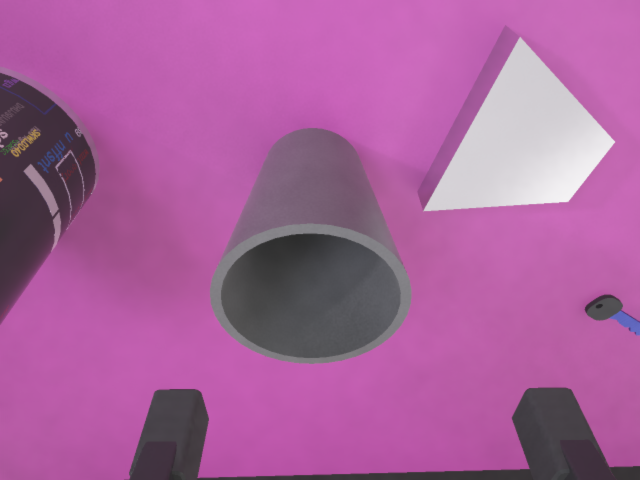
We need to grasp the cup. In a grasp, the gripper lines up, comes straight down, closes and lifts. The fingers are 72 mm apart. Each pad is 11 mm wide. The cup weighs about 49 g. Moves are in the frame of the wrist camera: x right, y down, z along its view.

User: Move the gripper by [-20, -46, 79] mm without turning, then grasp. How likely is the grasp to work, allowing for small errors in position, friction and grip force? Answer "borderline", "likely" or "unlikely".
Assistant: unlikely

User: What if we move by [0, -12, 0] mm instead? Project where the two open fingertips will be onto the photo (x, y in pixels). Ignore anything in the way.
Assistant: [205, 352] and [517, 350]

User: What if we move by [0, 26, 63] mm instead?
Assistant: [248, 413] and [443, 413]

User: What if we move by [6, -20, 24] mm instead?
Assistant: [249, 302] and [502, 301]
